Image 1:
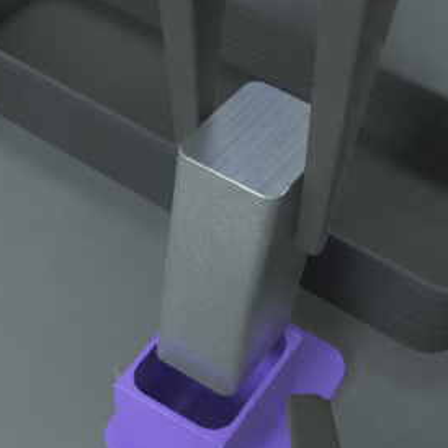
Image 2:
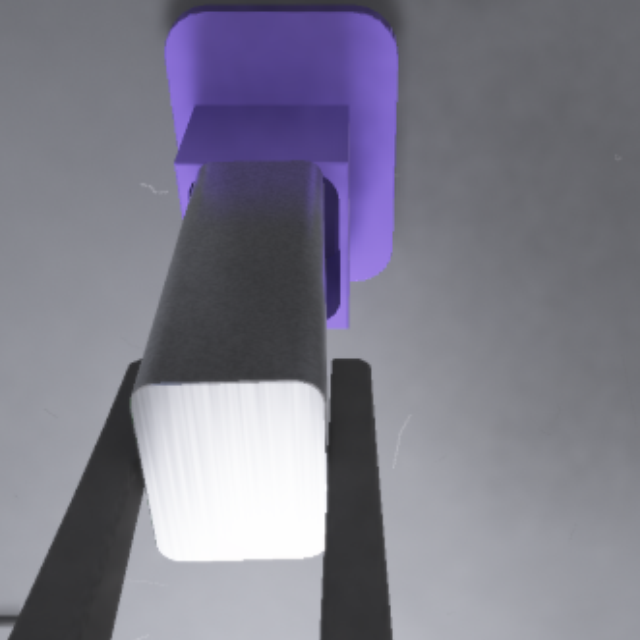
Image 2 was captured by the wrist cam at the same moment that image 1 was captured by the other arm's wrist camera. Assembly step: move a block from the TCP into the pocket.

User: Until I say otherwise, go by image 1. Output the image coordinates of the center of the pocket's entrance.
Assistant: (211, 359)
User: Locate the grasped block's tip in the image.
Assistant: (223, 338)
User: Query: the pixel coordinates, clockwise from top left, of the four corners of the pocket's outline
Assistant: (202, 288), (295, 337), (220, 438), (123, 382)
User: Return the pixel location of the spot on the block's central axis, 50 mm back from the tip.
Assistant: (246, 220)
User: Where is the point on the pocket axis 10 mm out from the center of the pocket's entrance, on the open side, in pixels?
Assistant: (212, 339)
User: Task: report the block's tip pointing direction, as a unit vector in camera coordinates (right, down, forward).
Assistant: [-0.11, 0.62, 0.77]
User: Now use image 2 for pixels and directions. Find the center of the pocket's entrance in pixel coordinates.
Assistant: (267, 252)
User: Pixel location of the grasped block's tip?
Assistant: (263, 235)
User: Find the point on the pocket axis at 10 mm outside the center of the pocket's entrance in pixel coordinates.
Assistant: (263, 276)
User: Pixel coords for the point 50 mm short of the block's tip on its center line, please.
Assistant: (248, 366)
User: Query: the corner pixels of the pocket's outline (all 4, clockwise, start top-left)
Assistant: (184, 171), (338, 171), (340, 323), (205, 323)
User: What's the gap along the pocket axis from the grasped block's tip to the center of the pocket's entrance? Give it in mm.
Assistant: 3 mm
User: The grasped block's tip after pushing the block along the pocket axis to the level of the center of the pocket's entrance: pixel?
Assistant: (265, 228)
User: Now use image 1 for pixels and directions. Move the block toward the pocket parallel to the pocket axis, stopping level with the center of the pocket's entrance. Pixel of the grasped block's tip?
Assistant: (222, 344)
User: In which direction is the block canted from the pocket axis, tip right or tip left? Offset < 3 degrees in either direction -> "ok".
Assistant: left
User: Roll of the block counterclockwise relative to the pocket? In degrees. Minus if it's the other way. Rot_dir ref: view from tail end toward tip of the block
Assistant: 0.0
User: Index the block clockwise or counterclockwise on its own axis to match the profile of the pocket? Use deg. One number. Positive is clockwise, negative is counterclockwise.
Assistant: 0.0
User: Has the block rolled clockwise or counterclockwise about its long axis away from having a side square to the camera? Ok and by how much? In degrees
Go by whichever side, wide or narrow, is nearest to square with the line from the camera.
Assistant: clockwise, 23.3 degrees
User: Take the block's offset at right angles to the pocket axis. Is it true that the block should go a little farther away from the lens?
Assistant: No
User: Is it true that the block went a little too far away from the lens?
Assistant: Yes
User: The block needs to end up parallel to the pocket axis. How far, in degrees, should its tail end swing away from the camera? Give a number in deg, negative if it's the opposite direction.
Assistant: -3.0
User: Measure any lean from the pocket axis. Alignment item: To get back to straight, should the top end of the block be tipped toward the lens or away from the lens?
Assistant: The top end should be tipped 3.0° toward the lens.
